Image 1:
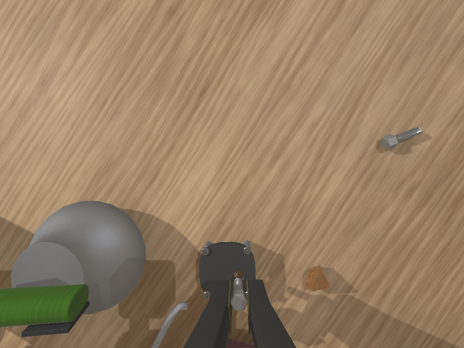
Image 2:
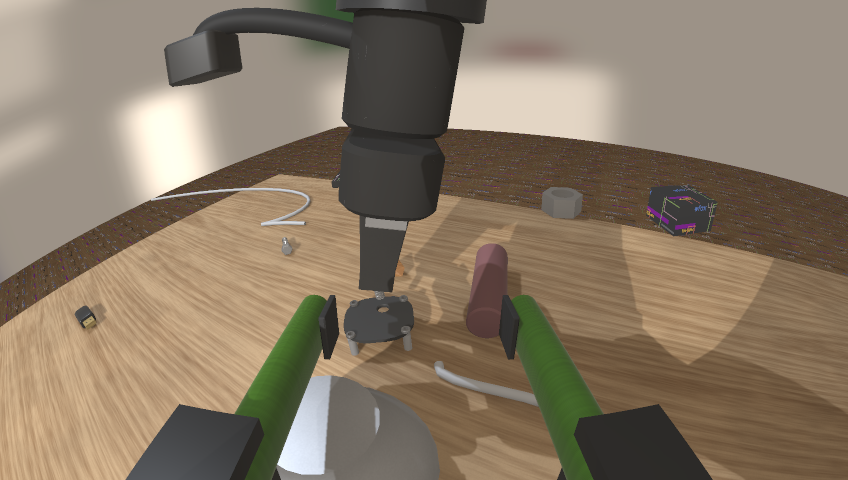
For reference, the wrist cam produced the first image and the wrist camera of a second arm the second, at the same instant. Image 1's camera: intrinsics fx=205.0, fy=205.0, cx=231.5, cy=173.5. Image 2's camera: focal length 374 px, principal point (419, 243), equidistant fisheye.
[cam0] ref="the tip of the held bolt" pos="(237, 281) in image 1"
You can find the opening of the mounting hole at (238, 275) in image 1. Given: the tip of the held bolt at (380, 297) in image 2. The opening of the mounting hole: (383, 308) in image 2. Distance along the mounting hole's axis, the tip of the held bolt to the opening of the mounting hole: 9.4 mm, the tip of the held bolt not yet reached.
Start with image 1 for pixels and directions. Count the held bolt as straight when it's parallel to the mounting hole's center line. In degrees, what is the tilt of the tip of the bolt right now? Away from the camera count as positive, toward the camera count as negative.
+5°

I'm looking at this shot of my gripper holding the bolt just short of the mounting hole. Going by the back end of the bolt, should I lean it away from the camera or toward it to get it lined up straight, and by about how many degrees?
Away from the camera, 5°
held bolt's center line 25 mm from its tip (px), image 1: (239, 301)
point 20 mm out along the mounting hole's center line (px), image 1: (238, 291)
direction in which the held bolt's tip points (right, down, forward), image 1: [0.00, 0.07, 1.00]
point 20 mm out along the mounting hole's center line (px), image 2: (378, 282)
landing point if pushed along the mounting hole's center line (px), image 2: (382, 308)
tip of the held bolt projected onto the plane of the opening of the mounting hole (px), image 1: (238, 275)
